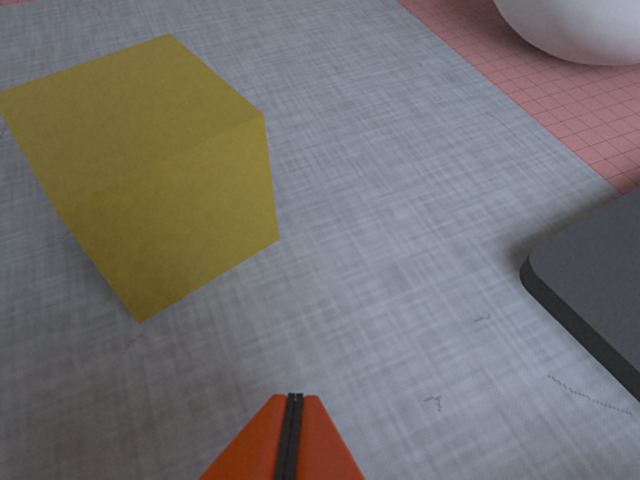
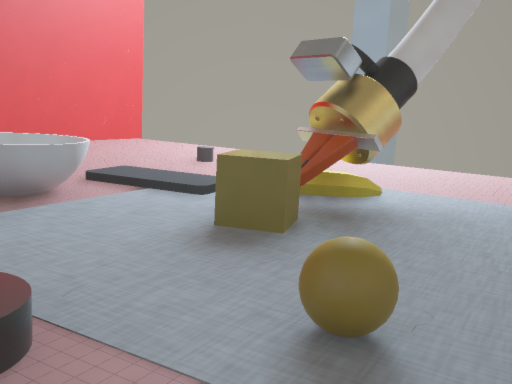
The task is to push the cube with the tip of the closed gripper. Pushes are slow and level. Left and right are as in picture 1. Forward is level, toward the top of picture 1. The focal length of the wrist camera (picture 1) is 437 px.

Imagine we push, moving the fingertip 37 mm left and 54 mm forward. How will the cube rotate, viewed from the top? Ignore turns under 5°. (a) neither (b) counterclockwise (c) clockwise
a

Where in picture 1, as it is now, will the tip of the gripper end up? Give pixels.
(182, 230)

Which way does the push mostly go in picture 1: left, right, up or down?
up

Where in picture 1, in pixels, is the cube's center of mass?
(154, 177)
